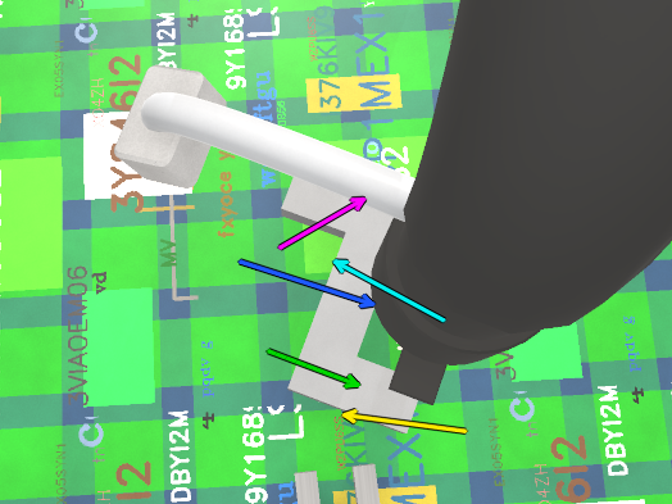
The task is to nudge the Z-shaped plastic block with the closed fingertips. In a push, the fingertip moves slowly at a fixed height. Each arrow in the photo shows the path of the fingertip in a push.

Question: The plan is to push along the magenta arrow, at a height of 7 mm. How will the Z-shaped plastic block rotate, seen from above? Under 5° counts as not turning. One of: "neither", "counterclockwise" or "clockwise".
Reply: clockwise

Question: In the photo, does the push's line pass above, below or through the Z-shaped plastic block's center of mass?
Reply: Above it

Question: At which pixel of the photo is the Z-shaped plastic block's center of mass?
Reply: (350, 295)

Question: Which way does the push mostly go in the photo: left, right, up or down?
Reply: right

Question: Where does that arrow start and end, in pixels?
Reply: From (280, 247) to (363, 199)
